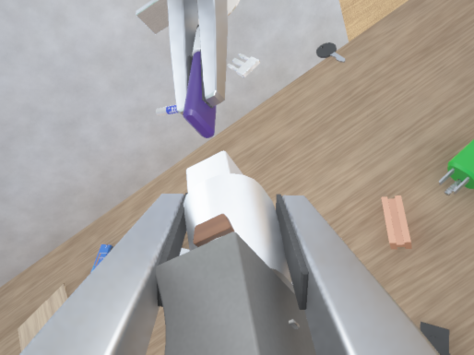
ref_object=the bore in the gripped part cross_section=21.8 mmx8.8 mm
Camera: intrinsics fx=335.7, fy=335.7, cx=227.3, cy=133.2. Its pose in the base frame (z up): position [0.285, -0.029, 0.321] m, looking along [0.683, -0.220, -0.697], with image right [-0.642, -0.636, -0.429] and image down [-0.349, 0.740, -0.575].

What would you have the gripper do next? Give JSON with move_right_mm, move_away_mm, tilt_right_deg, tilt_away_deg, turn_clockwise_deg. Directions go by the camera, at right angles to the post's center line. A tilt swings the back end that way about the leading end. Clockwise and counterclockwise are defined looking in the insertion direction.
{"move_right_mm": -11.7, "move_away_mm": 24.6, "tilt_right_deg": -9, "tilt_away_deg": 7, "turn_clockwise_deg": -5}
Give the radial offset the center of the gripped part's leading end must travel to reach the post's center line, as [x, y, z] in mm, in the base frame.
[14.4, 17.5, -15.1]
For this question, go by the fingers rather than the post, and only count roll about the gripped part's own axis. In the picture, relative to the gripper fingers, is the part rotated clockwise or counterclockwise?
It's rotated counterclockwise.
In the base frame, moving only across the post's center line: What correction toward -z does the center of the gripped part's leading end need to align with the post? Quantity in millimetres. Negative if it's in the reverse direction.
15
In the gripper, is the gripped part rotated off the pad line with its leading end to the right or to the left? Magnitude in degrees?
9.9 degrees left
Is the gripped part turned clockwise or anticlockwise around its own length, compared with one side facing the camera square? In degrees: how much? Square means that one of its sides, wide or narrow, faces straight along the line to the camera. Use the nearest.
20.3 degrees anticlockwise
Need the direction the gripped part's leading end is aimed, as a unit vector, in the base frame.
[0.84, -0.53, -0.12]
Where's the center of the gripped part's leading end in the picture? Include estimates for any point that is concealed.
[225, 184]
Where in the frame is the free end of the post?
[198, 126]
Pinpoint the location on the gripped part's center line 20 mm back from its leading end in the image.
[237, 241]
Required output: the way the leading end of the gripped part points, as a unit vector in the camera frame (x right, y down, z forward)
[-0.15, -0.62, 0.77]
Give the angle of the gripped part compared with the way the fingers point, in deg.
28.3
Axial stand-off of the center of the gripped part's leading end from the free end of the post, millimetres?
51 mm
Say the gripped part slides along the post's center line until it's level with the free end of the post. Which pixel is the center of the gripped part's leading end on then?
[228, 86]
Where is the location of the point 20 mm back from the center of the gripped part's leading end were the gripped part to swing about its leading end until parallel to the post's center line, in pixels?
[223, 246]
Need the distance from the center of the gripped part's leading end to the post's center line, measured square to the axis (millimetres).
27
